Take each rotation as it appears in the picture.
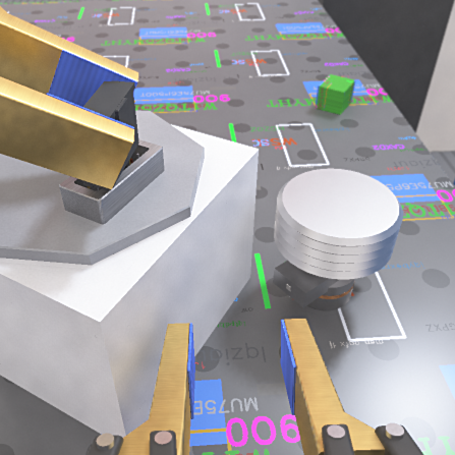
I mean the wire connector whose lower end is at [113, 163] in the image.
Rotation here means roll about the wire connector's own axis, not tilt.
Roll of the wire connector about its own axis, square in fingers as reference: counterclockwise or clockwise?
clockwise
